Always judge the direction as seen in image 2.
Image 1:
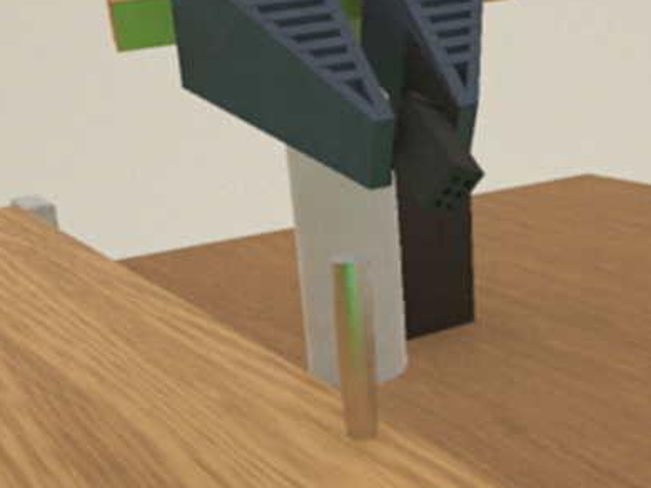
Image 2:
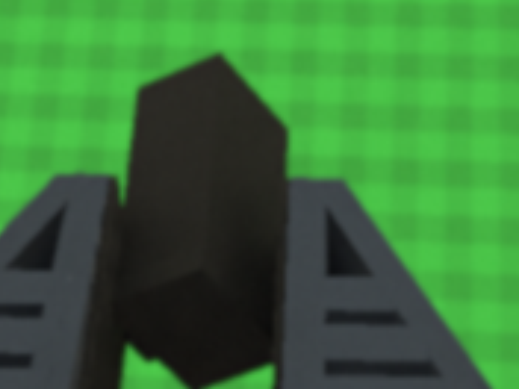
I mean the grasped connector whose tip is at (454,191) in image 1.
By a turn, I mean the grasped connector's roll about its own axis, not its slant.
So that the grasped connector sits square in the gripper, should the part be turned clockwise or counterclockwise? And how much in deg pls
31.8° clockwise
